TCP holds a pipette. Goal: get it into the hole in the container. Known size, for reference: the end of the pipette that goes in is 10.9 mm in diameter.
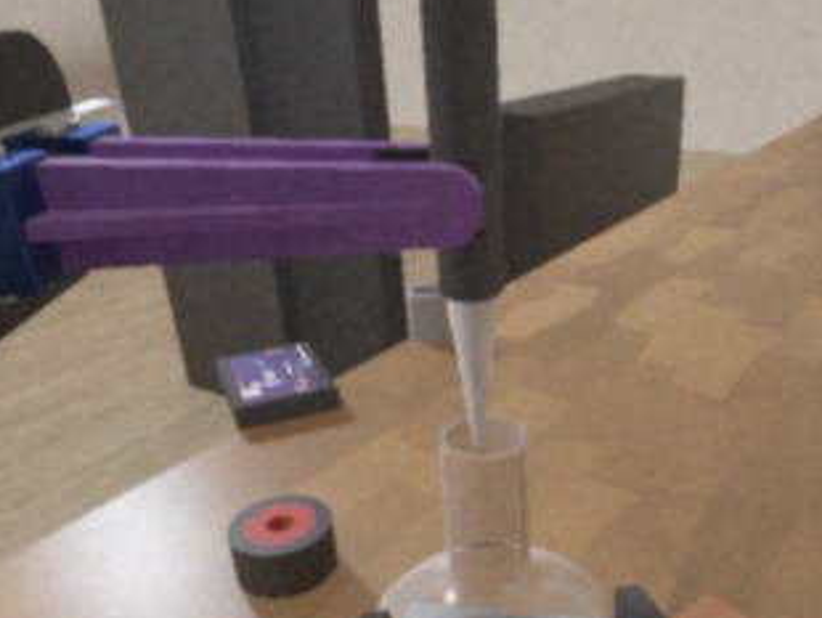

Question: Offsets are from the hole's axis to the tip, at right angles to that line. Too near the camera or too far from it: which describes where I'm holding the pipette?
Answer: Too near the camera.
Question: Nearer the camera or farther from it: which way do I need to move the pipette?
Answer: Farther from it.
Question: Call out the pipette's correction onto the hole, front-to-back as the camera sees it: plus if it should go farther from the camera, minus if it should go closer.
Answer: +9 mm
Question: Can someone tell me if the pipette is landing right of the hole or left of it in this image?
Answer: It's landing left of it.
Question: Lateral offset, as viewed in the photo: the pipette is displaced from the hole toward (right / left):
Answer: Left
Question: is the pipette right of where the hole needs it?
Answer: no
